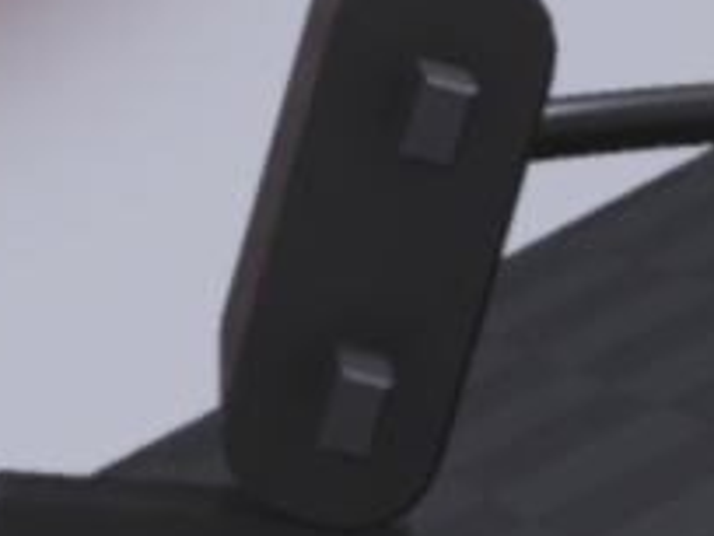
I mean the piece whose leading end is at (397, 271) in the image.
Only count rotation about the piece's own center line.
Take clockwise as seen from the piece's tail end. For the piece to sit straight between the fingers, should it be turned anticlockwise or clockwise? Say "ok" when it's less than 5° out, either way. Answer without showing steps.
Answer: Clockwise
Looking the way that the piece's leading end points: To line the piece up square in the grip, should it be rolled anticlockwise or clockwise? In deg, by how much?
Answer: Clockwise, 12°
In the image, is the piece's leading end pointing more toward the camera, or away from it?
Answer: Toward
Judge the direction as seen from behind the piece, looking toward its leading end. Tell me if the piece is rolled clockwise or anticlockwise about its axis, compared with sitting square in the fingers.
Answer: Anticlockwise
